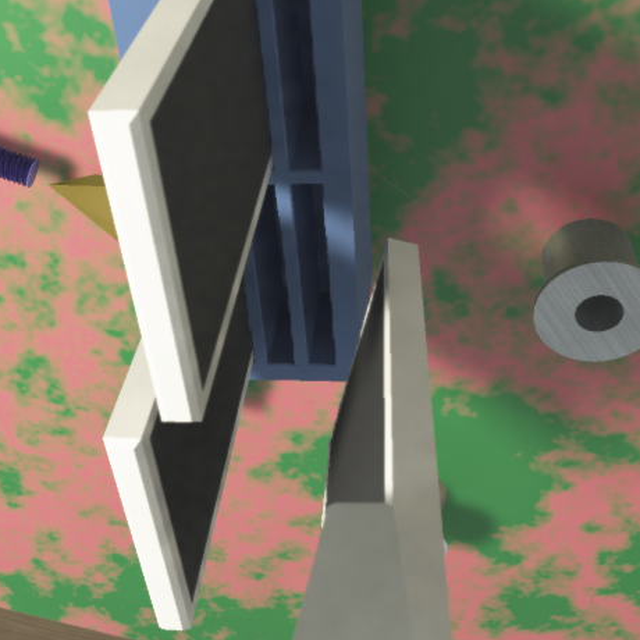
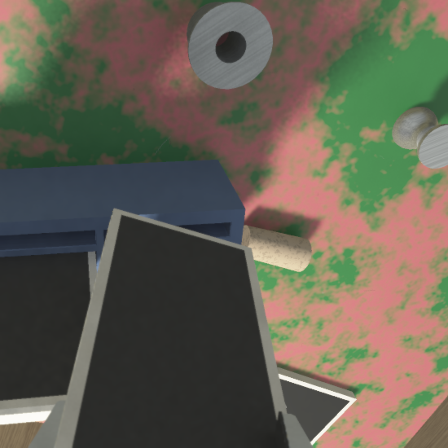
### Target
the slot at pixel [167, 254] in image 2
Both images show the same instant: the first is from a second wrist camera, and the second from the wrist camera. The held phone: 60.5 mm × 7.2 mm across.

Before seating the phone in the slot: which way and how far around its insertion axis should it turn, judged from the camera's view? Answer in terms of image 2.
counterclockwise 16°
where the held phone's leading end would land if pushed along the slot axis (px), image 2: [170, 203]
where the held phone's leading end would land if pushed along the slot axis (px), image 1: [376, 284]
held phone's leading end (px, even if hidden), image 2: [180, 233]
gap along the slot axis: 26 mm
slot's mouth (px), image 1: [271, 281]
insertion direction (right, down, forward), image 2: [-0.11, -0.50, 0.86]
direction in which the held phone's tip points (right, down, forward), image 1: [0.07, -0.45, 0.89]
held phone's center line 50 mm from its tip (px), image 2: [180, 307]
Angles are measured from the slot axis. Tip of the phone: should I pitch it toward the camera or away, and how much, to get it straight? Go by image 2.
Toward, 6°
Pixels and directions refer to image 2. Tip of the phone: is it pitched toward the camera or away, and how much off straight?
Away, 6°
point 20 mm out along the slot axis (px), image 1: [260, 328]
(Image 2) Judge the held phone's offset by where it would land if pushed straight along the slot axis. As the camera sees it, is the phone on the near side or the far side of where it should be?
the near side
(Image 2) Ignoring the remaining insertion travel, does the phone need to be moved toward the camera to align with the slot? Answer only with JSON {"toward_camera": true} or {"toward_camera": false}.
{"toward_camera": false}
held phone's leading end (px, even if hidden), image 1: [370, 346]
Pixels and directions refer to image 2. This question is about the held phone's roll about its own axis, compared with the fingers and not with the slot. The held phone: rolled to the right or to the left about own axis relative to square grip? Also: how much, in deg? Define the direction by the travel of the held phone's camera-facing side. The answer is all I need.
right, 16°
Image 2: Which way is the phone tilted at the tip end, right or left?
Right
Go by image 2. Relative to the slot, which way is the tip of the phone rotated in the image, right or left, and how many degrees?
Right, 9 degrees
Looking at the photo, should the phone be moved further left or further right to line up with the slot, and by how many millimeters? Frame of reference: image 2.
Further left, 9 mm
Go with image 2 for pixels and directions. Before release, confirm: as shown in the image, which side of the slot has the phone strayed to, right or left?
Right
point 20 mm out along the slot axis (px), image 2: [174, 279]
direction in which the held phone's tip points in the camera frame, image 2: [0.07, -0.45, 0.89]
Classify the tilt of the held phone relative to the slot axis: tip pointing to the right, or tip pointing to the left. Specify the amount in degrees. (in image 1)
left, 1°
